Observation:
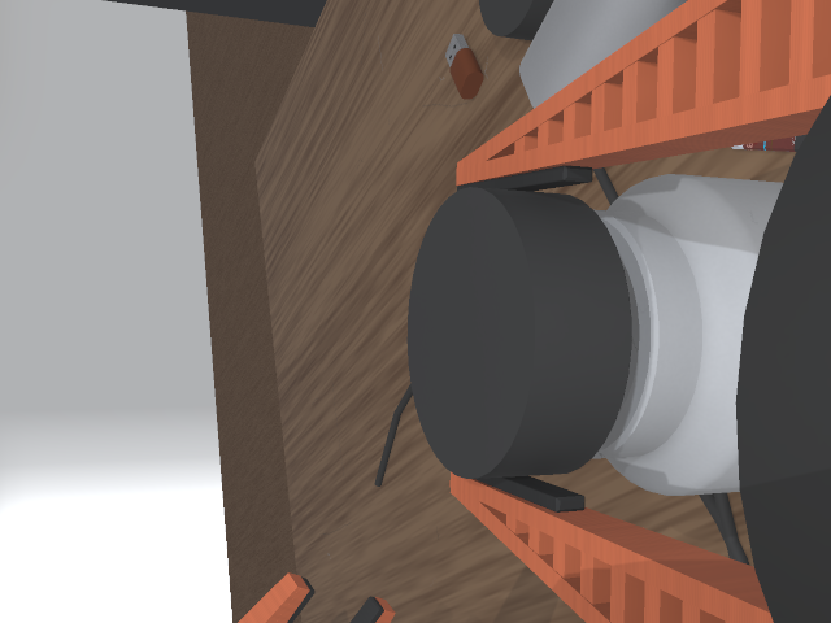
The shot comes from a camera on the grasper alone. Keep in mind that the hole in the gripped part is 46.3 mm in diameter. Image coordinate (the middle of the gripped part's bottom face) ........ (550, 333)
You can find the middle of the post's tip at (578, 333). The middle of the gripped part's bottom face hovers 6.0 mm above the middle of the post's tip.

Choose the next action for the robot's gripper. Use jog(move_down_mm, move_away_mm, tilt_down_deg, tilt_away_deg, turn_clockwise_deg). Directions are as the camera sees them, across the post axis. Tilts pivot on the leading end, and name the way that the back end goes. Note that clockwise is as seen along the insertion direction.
jog(0.1, 0.2, 0, 0, 0)

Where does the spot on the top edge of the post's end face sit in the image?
(578, 215)

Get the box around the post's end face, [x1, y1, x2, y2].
[520, 215, 650, 453]

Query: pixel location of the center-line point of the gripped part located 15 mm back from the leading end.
(476, 332)

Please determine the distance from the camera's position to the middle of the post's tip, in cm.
18.8 cm

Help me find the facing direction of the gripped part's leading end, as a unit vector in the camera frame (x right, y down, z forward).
[0.92, 0.02, 0.39]

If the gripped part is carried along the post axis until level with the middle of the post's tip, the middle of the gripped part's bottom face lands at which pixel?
(579, 333)
